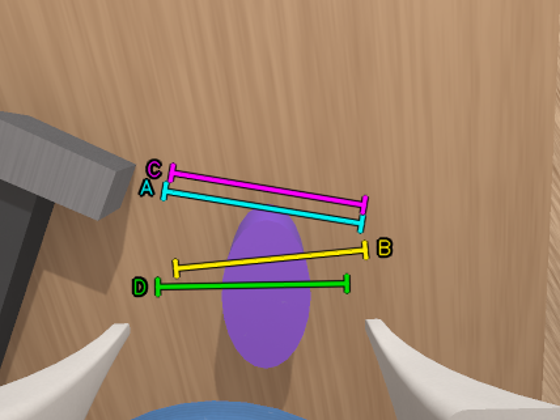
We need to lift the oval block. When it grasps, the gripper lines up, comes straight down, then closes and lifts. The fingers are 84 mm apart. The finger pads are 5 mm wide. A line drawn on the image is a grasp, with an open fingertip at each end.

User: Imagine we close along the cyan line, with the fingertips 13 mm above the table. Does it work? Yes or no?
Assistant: No
